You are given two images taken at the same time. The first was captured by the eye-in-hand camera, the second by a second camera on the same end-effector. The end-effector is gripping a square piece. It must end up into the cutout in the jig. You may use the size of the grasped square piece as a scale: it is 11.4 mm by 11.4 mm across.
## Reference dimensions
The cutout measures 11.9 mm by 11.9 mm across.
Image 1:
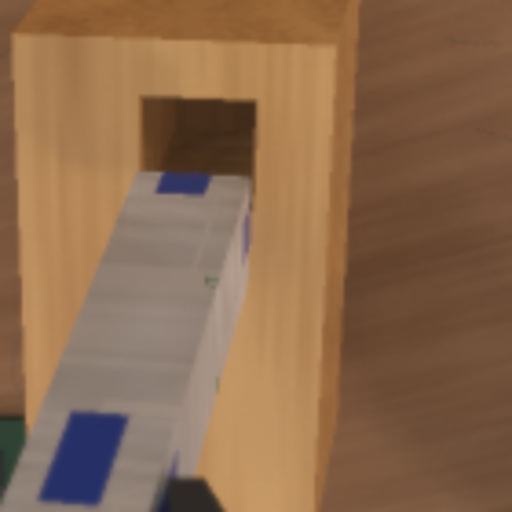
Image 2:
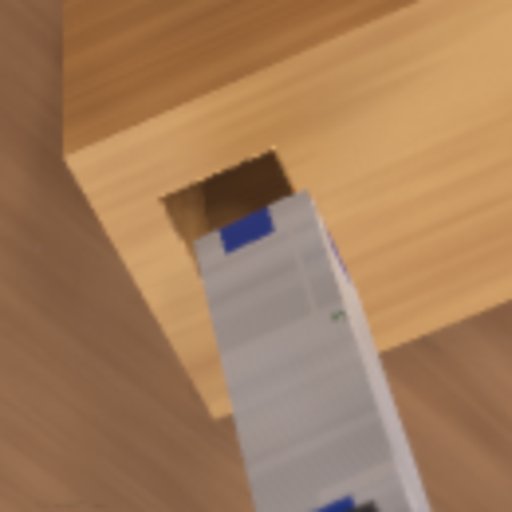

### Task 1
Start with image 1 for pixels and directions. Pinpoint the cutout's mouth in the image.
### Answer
[197, 154]

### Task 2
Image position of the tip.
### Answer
[194, 224]

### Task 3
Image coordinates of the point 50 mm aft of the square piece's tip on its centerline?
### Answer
[99, 503]

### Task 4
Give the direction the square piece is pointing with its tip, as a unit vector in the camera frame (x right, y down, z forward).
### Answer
[0.21, -0.58, 0.79]

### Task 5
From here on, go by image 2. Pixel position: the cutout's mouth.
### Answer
[242, 225]

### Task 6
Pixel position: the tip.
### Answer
[274, 262]

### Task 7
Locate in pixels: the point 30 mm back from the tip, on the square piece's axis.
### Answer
[326, 444]

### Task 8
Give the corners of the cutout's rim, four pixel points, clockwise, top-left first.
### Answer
[160, 199], [273, 151], [322, 250], [212, 296]

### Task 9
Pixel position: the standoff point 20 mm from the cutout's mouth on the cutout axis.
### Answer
[255, 338]

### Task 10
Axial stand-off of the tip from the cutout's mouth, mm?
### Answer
11 mm

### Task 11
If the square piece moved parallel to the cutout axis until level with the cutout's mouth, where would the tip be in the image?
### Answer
[266, 201]

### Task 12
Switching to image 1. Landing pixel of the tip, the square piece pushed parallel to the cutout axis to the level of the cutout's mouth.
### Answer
[209, 183]

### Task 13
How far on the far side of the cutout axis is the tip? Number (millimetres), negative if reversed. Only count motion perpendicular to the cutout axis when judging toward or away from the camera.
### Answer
3

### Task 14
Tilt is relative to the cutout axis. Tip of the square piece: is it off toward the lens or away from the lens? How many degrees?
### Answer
Toward the lens, 4°

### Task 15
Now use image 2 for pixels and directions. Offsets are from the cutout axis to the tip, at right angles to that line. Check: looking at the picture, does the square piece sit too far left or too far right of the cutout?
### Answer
Too far right
